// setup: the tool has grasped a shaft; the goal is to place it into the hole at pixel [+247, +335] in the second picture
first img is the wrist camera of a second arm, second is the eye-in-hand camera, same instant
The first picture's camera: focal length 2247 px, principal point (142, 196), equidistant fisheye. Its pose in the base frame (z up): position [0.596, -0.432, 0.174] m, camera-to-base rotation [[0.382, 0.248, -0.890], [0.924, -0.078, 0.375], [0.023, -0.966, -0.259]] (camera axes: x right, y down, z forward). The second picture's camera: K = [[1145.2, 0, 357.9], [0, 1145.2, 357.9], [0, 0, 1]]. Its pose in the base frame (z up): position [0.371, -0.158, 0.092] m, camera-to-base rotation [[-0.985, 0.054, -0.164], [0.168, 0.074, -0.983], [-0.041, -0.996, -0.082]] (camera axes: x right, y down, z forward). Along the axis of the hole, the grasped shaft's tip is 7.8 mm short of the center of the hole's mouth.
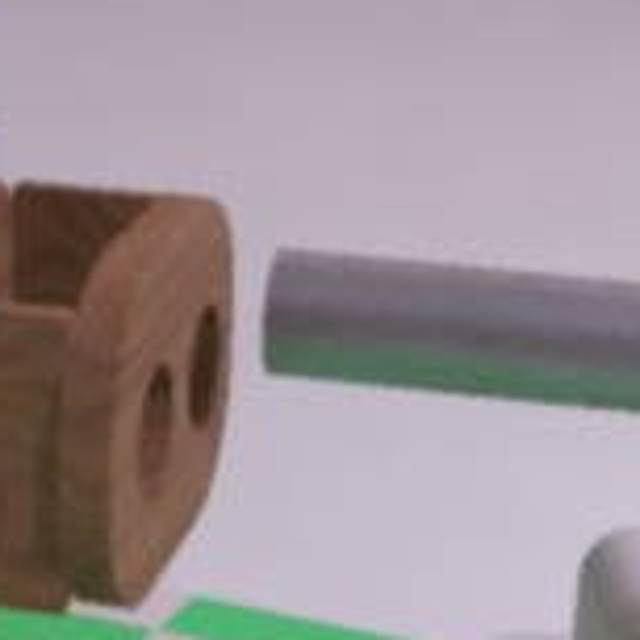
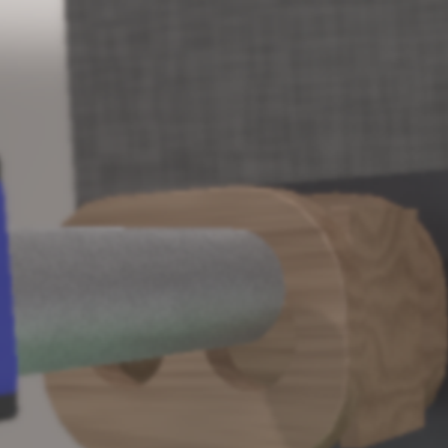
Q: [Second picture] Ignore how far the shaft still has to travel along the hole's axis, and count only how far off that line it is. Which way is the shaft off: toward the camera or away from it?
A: Toward the camera, 4.1 mm.
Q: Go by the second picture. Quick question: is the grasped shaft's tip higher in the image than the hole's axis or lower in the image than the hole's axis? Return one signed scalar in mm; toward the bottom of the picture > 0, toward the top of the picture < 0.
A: -6.9
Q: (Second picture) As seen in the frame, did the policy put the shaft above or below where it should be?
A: Above
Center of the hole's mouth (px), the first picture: (204, 368)
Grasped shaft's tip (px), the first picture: (274, 311)
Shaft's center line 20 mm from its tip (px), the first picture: (435, 327)
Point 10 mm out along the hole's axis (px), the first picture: (283, 377)
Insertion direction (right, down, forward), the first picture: [-0.96, -0.09, 0.25]
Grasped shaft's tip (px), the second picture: (235, 287)
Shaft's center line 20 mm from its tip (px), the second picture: (142, 293)
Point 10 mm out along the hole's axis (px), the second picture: (207, 340)
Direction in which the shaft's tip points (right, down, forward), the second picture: [0.47, -0.09, 0.88]
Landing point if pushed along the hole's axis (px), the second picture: (266, 285)
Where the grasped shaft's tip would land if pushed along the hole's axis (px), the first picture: (213, 304)
